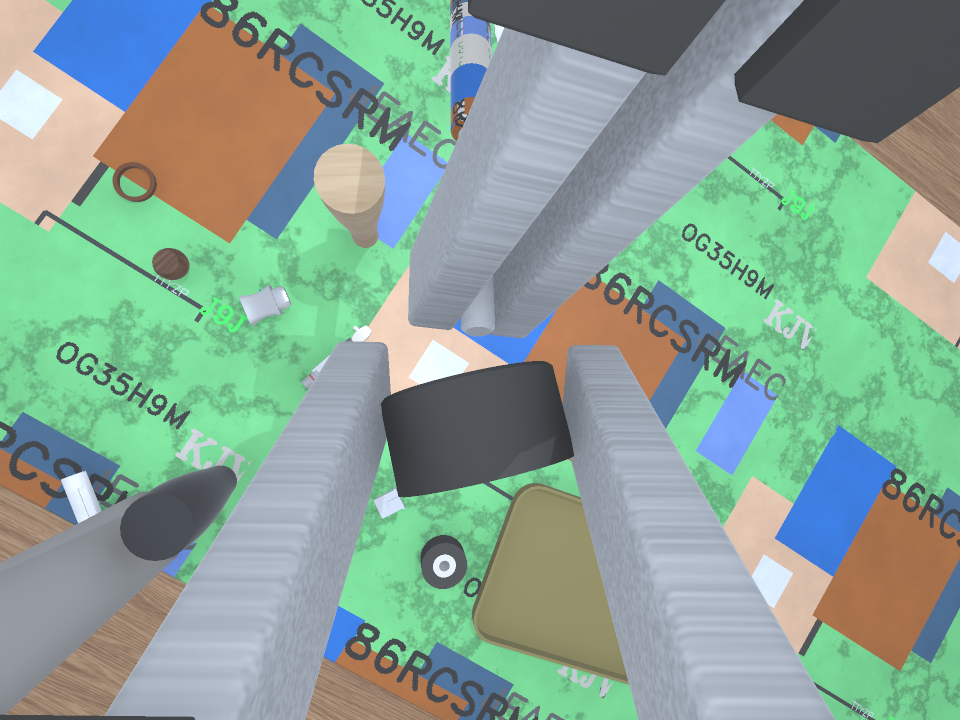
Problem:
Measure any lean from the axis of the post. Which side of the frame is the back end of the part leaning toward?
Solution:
Right
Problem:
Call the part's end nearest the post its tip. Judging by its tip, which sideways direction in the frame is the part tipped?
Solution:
Left
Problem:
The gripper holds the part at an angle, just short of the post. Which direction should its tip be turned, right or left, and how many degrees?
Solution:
Right, 12 degrees
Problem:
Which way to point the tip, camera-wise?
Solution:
Away from the camera.
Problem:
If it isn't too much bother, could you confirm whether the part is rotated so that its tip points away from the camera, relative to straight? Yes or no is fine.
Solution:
No
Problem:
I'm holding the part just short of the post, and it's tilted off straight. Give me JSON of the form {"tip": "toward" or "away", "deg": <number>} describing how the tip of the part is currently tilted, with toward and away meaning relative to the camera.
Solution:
{"tip": "toward", "deg": 11}
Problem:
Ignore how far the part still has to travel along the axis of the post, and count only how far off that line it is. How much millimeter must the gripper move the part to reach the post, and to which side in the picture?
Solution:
2.9 mm to the right
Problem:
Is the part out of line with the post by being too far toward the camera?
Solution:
Yes
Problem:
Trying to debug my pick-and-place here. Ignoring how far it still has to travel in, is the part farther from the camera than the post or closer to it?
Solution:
Closer
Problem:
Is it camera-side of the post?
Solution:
Yes.
